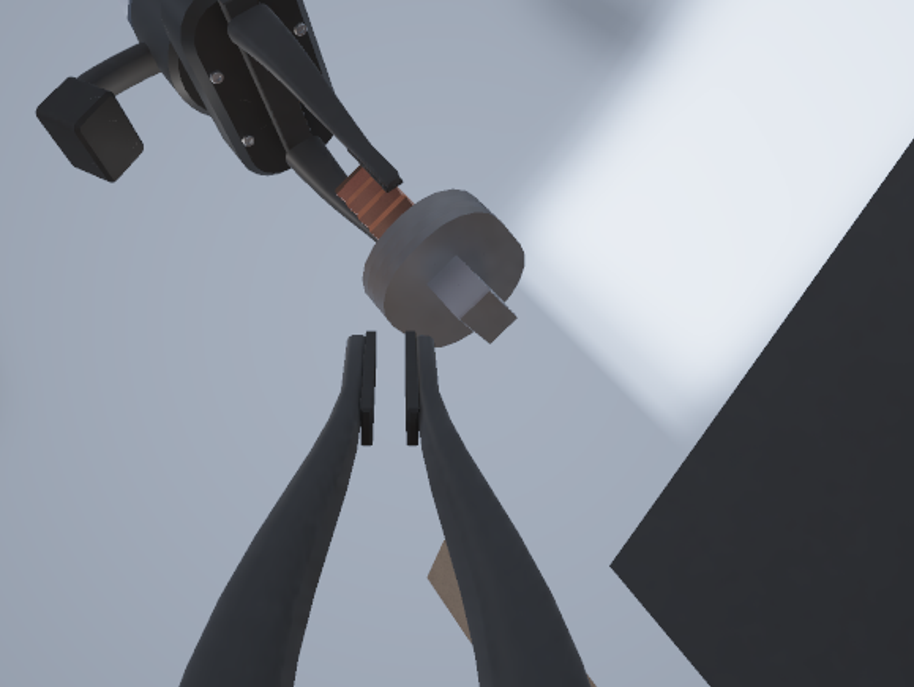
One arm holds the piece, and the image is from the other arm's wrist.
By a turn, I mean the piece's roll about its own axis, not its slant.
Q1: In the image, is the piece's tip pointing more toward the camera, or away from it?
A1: toward
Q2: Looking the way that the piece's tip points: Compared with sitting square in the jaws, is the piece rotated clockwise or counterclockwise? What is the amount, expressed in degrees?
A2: clockwise, 19°
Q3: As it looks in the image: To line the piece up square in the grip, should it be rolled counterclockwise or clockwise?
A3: clockwise
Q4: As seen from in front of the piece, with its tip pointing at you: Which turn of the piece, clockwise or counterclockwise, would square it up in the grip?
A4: clockwise
